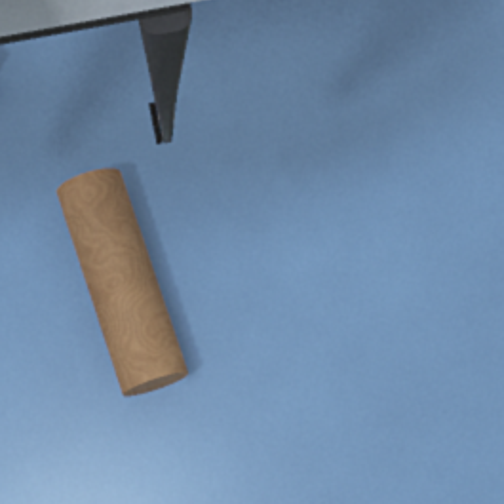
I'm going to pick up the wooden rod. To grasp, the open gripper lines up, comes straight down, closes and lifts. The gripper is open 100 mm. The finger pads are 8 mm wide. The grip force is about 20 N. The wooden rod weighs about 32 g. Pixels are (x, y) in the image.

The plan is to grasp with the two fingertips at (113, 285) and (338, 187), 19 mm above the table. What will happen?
A finger hits the wooden rod on the way in.
